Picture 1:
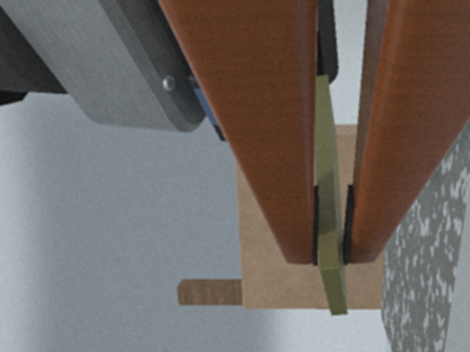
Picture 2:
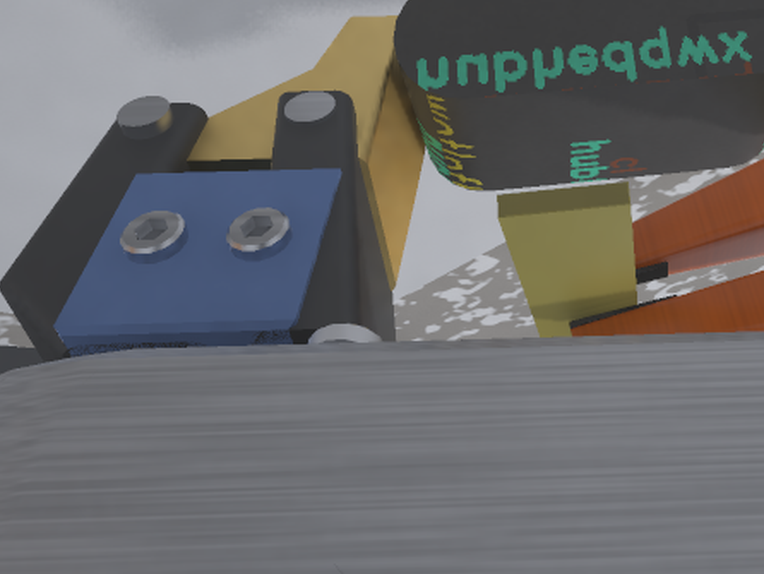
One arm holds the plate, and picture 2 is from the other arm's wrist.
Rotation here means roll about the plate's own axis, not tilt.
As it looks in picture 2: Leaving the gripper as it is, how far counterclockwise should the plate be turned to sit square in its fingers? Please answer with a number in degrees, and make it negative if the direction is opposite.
9
